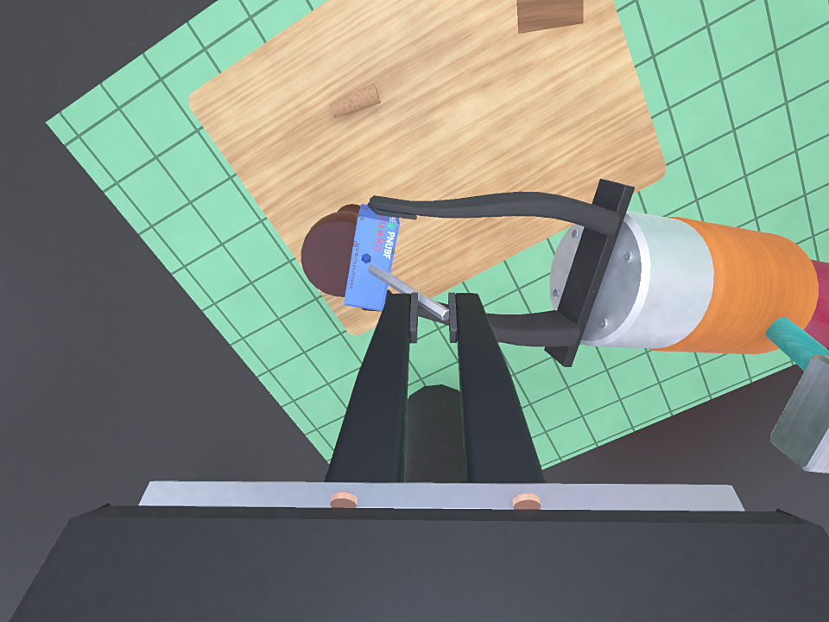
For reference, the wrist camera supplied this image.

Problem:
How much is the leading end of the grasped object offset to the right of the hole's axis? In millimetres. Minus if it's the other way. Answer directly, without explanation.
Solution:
2
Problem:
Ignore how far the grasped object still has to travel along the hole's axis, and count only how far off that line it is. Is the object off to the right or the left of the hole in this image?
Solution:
The right
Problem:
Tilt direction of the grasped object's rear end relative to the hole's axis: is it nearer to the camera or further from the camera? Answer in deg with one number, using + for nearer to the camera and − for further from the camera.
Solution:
-2.3
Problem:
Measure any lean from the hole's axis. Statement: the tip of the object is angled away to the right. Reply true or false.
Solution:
false
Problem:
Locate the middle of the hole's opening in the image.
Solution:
[366, 258]
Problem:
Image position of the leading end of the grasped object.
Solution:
[371, 268]
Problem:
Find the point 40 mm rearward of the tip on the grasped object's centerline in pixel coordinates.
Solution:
[440, 311]
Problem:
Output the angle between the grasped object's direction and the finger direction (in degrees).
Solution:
38.9 degrees
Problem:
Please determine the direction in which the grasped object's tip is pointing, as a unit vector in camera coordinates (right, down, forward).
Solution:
[-0.59, -0.40, 0.70]
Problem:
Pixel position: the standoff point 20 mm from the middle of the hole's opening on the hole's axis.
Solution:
[364, 273]
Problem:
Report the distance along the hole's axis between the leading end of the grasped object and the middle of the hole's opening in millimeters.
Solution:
11 mm
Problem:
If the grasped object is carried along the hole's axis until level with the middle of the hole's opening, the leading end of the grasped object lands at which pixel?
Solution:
[372, 259]
